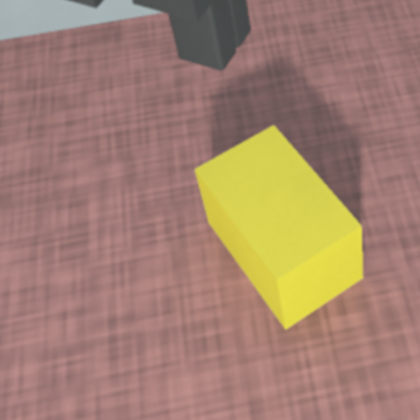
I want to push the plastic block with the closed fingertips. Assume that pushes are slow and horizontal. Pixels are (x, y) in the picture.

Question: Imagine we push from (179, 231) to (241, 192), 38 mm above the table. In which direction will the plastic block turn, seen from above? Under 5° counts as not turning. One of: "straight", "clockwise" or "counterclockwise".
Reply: clockwise

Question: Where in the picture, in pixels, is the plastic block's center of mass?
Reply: (279, 224)
